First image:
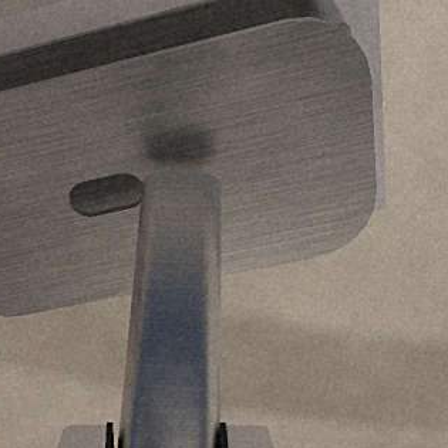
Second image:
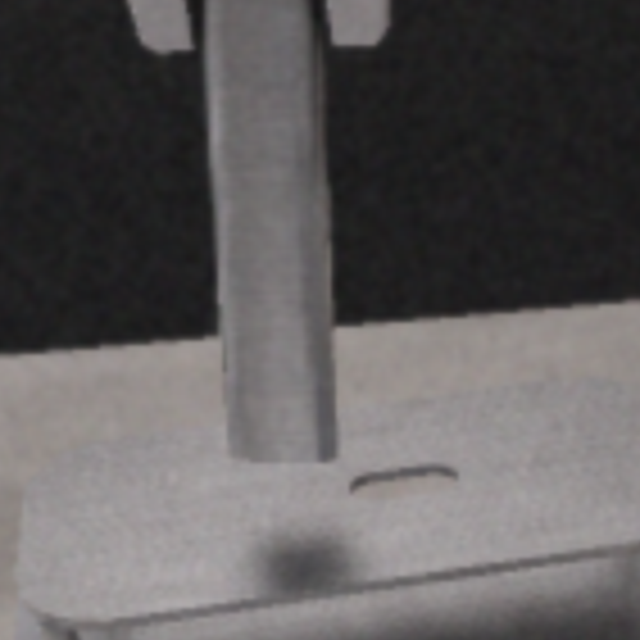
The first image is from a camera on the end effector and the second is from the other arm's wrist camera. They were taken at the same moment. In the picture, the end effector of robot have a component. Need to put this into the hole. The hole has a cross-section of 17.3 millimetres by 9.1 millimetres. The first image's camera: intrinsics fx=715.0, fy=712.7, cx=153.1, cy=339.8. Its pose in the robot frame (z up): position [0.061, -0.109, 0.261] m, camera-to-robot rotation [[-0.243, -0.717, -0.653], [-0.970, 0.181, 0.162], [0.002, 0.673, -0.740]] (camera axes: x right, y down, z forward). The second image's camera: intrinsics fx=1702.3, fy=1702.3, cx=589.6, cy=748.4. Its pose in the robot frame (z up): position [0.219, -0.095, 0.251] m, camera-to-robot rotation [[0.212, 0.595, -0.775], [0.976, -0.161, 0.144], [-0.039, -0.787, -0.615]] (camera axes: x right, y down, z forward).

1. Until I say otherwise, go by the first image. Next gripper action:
Tilt the component's rear end 3 degrees right and 13 degrees to the near side, pivoting on its tip. Twist it 14 degrees counterclockwise, as seen from its rear end. Move the component 16.0 mm left and 7.6 mm to the far side. Then slide it straight in.
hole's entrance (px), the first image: [106, 195]
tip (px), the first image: [181, 187]
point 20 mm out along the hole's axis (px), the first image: [102, 247]
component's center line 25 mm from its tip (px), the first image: [177, 280]
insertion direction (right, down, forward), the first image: [0.00, -0.67, 0.74]
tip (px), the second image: [283, 455]
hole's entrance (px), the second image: [403, 482]
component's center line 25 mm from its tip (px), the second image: [275, 285]
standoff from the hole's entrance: 8.9 mm
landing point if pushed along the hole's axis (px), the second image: [292, 507]
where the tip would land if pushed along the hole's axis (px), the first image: [180, 166]
